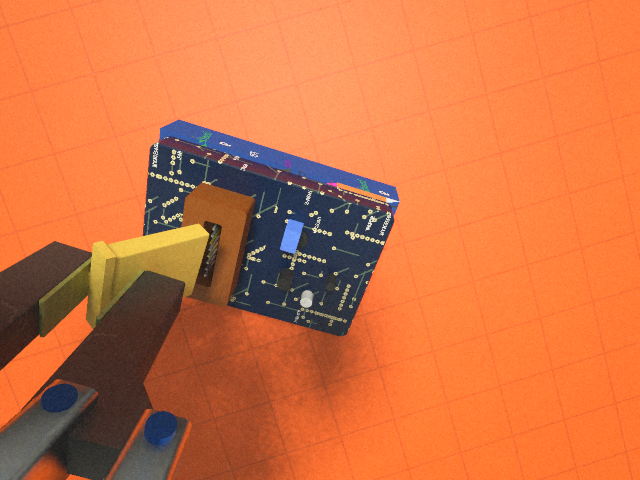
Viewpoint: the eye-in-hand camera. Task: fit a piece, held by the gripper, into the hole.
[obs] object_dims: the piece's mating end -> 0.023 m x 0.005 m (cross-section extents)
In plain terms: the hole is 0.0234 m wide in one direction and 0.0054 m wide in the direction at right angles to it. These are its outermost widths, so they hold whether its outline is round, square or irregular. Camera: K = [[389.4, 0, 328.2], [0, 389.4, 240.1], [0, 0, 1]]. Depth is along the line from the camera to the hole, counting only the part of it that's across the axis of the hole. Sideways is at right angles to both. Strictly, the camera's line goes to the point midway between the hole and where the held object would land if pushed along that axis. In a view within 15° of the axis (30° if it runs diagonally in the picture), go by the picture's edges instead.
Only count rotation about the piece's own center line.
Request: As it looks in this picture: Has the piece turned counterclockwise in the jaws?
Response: No
